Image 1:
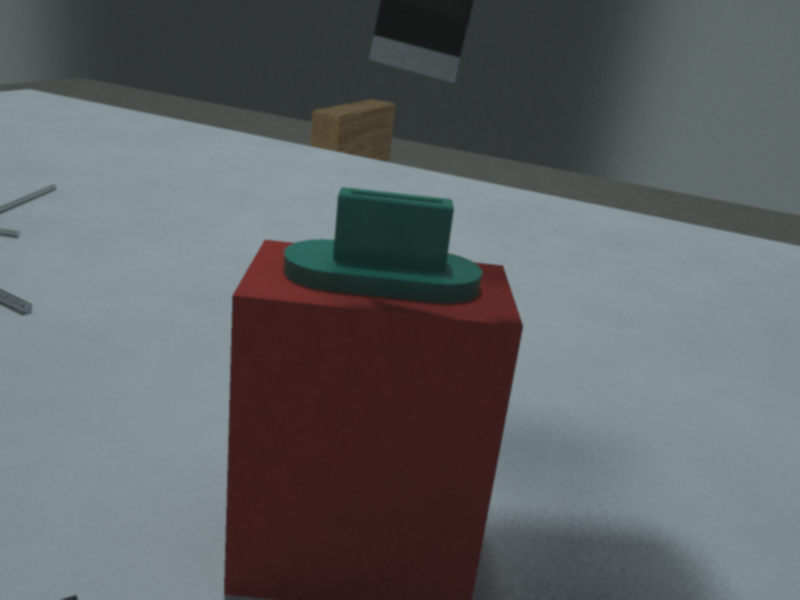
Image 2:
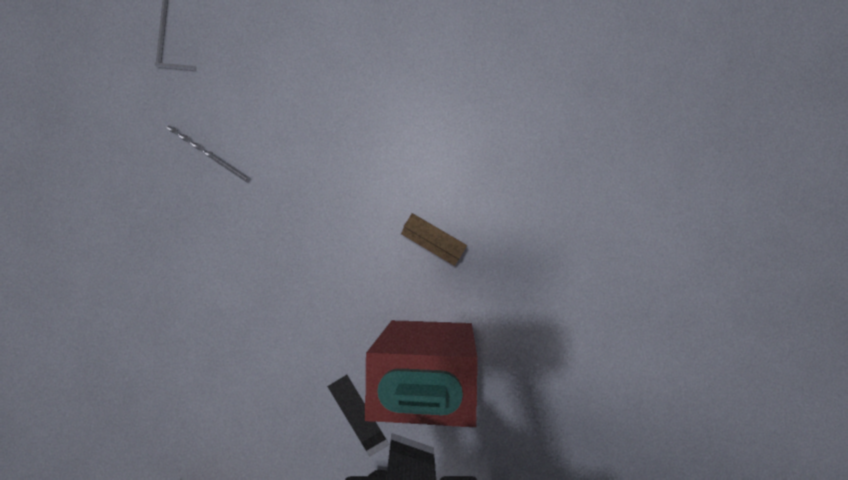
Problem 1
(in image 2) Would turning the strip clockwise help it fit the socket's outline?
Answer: No.

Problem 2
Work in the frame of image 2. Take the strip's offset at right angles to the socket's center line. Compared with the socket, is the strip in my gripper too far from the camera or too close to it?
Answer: It's too far from the camera.

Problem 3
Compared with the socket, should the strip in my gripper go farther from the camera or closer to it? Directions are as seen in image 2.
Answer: It should go closer to the camera.

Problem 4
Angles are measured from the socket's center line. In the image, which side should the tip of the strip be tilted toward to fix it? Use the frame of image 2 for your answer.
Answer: Right

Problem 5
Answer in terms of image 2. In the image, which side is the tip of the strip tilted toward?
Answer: Left

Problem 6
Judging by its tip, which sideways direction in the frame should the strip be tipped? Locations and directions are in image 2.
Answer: Right
